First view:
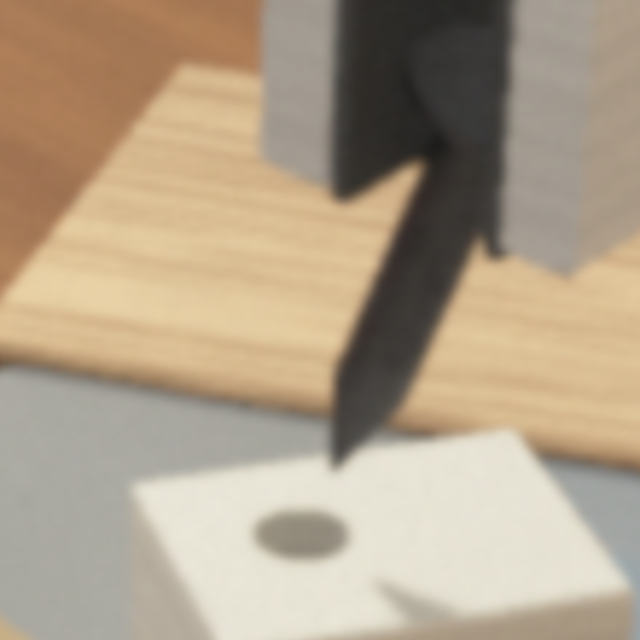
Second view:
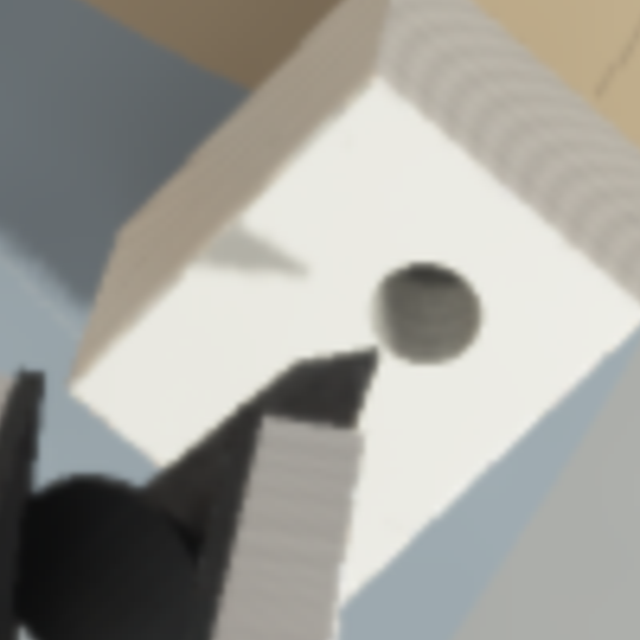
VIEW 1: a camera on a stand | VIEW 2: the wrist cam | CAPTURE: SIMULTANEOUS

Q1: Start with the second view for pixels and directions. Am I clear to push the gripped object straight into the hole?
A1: No. Tilt the gripped object's back end 20 degrees right, pivoting on its tip. Shift the gripped object 2.7 mm right. Then push it straight in.
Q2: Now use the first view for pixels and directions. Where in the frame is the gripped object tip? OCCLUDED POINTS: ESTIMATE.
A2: (333,468)
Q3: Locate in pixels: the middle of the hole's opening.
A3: (302,534)
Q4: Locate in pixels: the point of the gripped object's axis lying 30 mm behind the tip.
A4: (470,158)
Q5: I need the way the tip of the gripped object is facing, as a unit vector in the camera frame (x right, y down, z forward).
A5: [-0.26, 0.69, 0.68]
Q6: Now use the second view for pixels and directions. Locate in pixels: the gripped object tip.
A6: (376,352)
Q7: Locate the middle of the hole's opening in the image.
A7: (425,314)
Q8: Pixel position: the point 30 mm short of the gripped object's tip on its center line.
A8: (154,542)
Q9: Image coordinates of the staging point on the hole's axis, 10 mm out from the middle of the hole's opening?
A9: (414,383)
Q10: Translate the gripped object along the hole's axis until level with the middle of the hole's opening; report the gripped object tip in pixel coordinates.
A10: (384,306)
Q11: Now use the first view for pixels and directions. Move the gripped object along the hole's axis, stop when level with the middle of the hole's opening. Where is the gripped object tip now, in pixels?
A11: (330,547)
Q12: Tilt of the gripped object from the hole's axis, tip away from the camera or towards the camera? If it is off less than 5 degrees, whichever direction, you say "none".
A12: away
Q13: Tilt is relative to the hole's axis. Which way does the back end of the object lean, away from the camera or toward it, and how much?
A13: Toward the camera, 13 degrees.
